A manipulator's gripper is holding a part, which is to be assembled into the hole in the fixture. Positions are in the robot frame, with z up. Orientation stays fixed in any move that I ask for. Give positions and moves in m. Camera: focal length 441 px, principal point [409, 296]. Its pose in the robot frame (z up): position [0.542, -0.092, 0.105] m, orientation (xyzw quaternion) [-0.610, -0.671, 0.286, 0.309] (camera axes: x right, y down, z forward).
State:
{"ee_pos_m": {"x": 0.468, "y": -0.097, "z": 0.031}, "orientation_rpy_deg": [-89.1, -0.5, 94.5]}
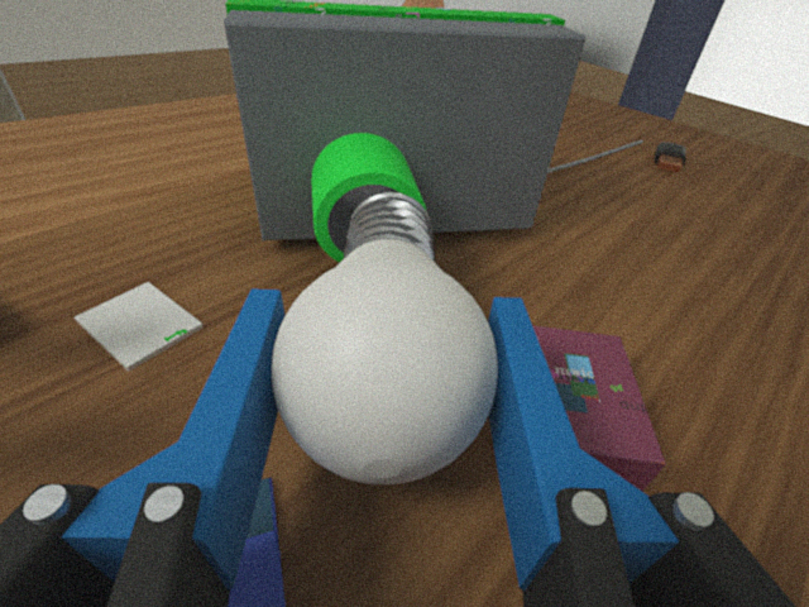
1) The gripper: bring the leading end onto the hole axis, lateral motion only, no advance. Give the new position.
{"x": 0.469, "y": -0.102, "z": 0.030}
